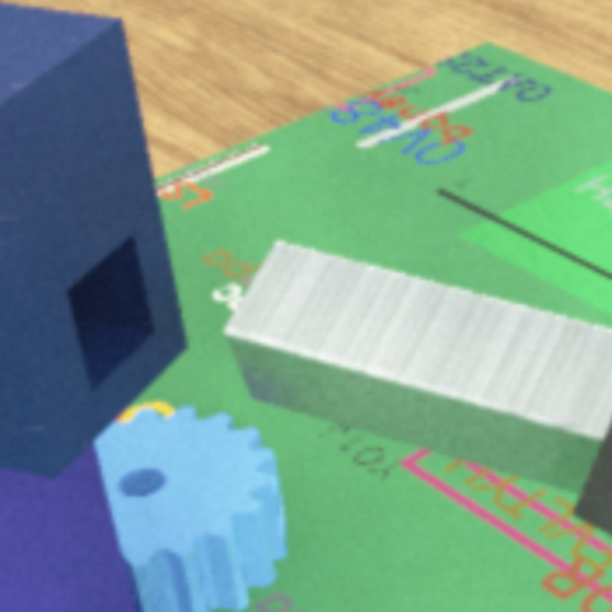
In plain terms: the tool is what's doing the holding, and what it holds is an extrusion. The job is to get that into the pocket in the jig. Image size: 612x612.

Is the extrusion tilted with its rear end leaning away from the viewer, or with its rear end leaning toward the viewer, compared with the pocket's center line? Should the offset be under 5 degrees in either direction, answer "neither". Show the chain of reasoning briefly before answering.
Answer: If it were straight, the extrusion would be seen about 61° from end-on
It's seen about 64° from end-on
Its rear end leans 64 - 61 = 3° away from the viewer, so its tip points toward the viewer
Answer: neither
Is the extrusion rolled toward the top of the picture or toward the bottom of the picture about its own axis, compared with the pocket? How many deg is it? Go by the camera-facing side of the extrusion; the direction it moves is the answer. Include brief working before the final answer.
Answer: Across its tip, its midline runs from x=238, y=368 to x=292, y=276
Matched to the pocket, that would run from x=235, y=352 to x=295, y=291
So it's rolled about 20° toward the bottom of the picture
Answer: 20 degrees down
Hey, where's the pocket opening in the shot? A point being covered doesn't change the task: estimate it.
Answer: x=112, y=312
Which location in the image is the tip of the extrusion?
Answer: x=265, y=321
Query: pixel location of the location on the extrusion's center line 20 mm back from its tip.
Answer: x=410, y=361
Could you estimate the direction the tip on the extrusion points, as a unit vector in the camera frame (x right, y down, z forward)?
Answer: [-0.92, -0.28, 0.28]
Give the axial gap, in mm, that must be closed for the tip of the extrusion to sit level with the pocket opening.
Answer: 23.6 mm
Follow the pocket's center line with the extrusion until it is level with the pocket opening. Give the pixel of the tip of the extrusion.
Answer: x=106, y=291
